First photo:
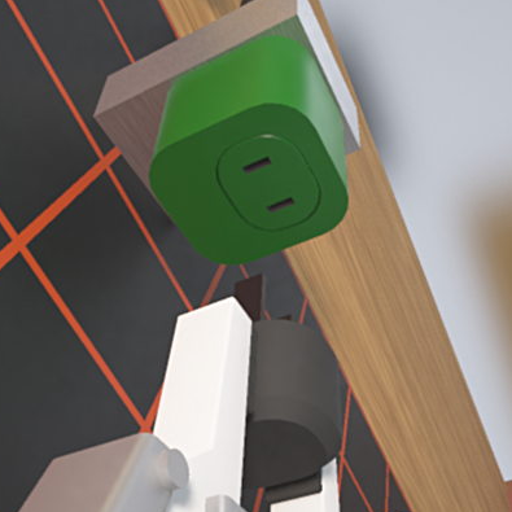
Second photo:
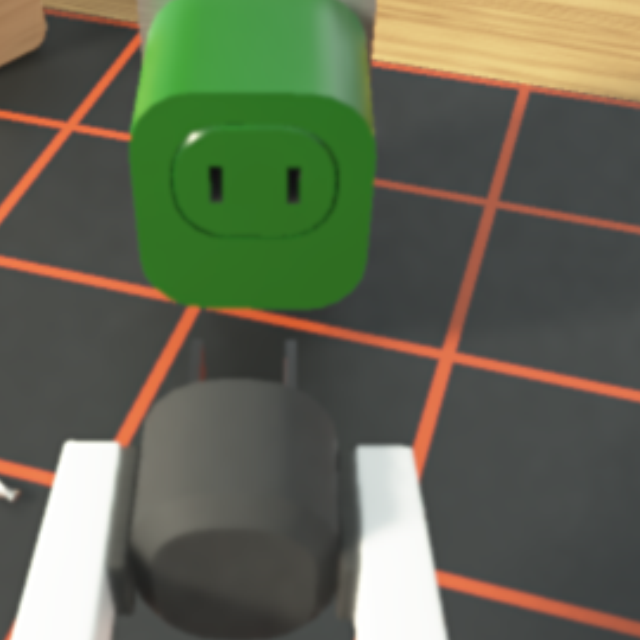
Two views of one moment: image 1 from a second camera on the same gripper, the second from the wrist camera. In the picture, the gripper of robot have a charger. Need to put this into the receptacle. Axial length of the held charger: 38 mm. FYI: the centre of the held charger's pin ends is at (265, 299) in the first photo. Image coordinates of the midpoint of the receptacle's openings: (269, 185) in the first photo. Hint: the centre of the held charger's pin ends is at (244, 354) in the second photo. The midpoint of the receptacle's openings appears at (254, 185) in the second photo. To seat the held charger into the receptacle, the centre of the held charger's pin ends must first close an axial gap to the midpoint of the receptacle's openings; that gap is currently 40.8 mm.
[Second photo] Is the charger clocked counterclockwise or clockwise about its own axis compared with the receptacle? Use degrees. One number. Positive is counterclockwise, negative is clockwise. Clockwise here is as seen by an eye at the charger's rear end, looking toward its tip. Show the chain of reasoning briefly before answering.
Across its tip, its midline runs from (193, 354) to (295, 355)
Matched to the receptacle, that would run from (193, 354) to (295, 355)
So it's rolled about 0°
So: 0

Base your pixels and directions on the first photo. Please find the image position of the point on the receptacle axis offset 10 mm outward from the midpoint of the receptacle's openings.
(267, 210)

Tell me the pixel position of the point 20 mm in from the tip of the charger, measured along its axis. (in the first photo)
(261, 373)

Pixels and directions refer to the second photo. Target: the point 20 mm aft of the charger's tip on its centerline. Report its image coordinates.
(239, 465)

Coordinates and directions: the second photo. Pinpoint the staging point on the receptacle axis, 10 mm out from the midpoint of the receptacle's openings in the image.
(253, 222)

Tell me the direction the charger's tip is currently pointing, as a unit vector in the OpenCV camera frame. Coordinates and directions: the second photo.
[0.02, -0.75, 0.66]

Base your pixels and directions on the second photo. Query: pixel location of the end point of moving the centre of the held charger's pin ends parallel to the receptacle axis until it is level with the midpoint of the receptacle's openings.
(252, 181)

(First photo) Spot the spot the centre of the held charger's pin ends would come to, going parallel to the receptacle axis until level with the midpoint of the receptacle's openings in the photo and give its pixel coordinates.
(270, 183)
